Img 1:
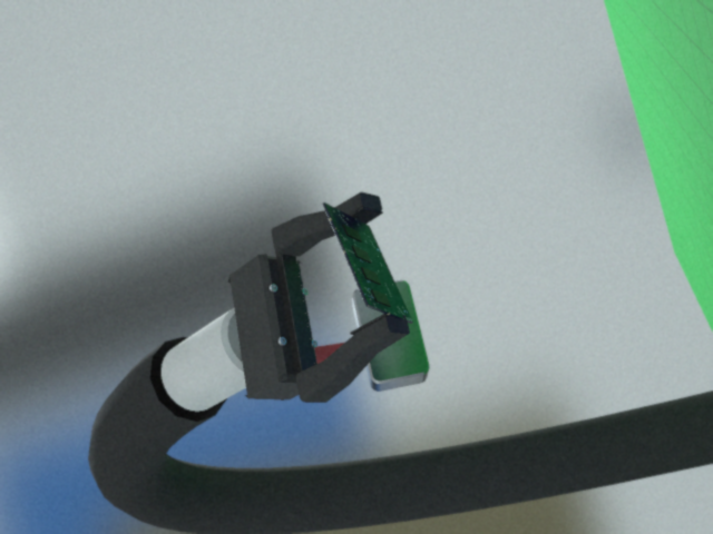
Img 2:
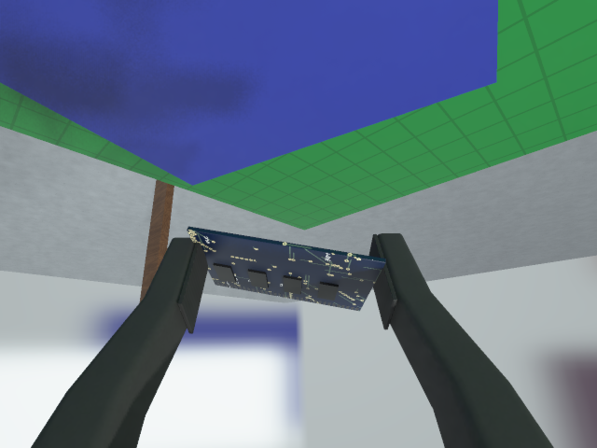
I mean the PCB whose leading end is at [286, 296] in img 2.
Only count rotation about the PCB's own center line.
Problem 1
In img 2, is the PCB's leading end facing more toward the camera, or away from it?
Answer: Away
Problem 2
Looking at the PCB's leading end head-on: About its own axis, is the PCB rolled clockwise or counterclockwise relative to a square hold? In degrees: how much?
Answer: Counterclockwise, 12°
